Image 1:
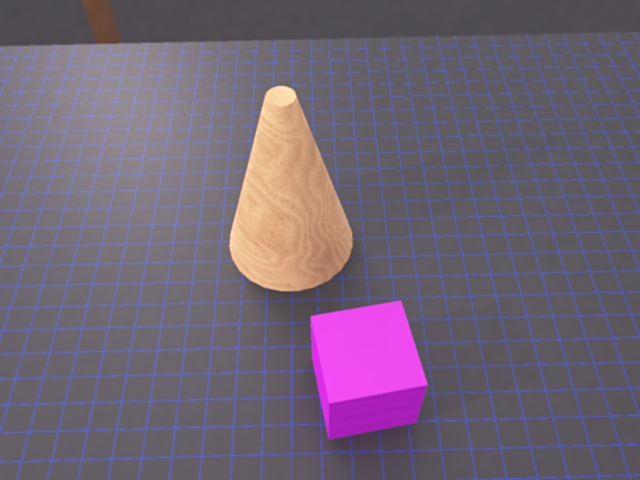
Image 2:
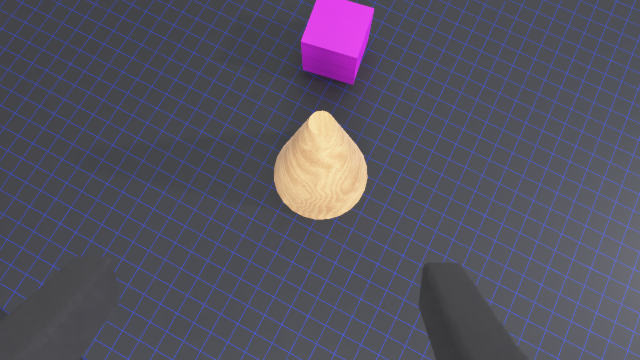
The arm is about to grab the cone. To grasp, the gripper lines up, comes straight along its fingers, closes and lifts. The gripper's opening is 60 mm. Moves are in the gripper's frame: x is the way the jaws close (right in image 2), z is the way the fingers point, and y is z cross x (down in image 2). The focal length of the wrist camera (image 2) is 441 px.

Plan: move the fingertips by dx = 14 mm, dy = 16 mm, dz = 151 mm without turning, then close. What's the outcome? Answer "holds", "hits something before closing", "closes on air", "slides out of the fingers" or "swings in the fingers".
holds

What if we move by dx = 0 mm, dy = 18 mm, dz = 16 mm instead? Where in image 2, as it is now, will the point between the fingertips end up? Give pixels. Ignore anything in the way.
(278, 309)

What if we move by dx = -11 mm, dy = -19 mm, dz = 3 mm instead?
(209, 190)
